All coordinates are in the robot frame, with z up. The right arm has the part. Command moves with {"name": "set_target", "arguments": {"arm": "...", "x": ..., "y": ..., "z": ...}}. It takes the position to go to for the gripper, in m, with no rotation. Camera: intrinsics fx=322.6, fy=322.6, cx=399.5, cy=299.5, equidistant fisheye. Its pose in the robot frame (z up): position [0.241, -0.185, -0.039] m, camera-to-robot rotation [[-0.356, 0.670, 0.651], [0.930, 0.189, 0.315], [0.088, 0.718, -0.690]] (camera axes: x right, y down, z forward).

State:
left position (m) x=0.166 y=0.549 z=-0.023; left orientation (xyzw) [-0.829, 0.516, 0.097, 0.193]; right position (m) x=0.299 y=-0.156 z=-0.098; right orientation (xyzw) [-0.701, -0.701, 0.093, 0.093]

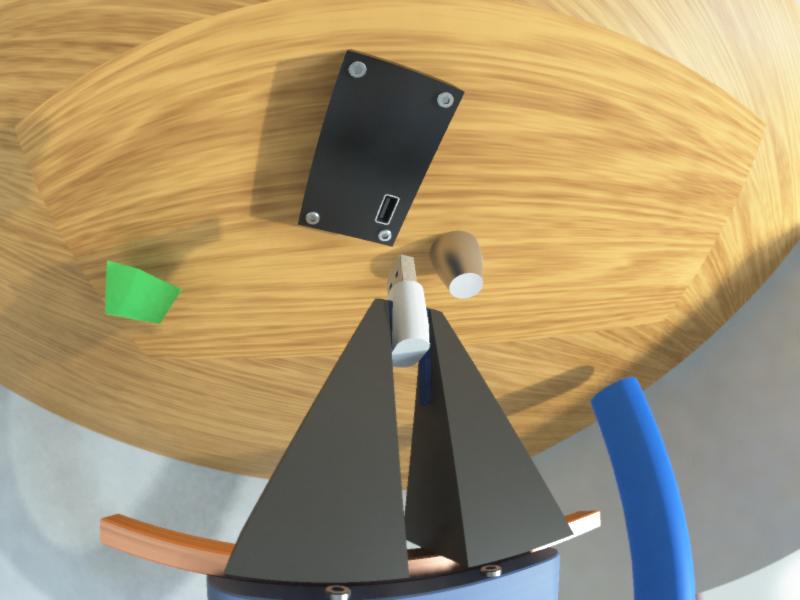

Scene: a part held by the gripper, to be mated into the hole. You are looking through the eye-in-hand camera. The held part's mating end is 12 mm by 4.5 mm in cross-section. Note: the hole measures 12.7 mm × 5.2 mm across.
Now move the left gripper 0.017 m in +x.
{"name": "set_target", "arguments": {"arm": "left", "x": 0.183, "y": 0.549, "z": -0.023}}
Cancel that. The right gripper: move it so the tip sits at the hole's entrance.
{"name": "set_target", "arguments": {"arm": "right", "x": 0.300, "y": -0.157, "z": -0.136}}
